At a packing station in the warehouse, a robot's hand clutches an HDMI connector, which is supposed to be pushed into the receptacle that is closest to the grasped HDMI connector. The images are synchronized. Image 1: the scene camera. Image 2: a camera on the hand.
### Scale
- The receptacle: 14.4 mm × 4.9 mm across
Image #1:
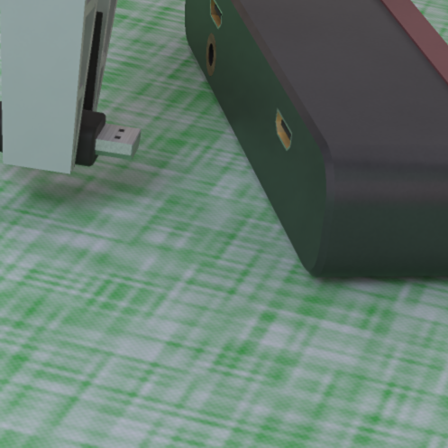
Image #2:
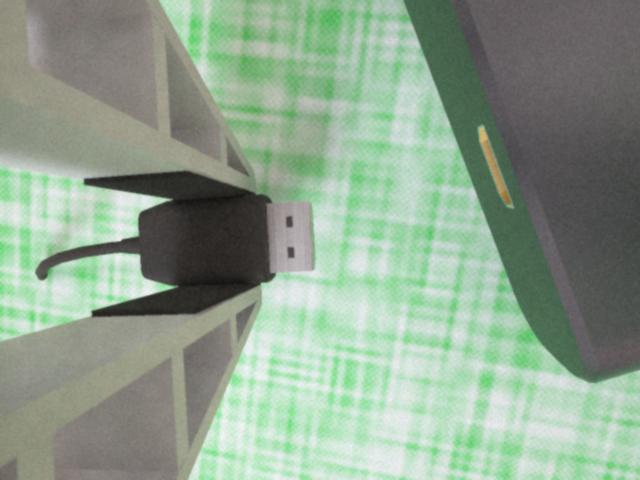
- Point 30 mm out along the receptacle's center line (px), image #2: (338, 229)
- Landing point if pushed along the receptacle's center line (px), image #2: (486, 166)
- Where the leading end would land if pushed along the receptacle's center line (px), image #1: (280, 147)
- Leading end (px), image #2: (313, 235)
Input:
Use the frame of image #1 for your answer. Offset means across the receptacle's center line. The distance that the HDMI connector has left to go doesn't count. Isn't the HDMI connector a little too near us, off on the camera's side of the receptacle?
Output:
No
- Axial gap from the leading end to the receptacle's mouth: 36 mm
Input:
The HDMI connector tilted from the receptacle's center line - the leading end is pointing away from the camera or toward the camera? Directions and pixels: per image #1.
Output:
Toward
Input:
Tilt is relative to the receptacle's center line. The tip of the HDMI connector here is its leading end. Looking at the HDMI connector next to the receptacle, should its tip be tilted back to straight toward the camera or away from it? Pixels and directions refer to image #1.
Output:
Its tip should be tilted back away from the camera.
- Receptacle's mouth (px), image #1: (283, 131)
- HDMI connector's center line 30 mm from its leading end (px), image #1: (11, 126)
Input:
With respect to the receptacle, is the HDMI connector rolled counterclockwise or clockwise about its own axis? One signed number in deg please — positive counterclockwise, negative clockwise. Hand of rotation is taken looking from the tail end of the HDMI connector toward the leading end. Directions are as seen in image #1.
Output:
7
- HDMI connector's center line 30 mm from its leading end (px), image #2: (174, 243)
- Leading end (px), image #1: (136, 145)
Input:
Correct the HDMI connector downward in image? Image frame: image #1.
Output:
No
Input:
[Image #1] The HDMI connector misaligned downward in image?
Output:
Yes
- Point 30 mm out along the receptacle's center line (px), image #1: (162, 129)
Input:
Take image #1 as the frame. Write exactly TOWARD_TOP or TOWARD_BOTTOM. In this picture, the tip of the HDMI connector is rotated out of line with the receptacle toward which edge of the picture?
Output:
TOWARD_BOTTOM
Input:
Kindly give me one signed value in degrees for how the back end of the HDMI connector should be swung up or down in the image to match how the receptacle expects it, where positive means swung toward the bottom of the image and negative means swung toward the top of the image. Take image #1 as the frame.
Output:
+8°
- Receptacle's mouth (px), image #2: (494, 167)
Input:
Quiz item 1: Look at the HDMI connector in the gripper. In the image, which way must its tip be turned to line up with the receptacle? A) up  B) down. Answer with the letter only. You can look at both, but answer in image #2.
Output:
A
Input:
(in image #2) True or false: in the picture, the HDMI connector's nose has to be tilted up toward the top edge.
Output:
True
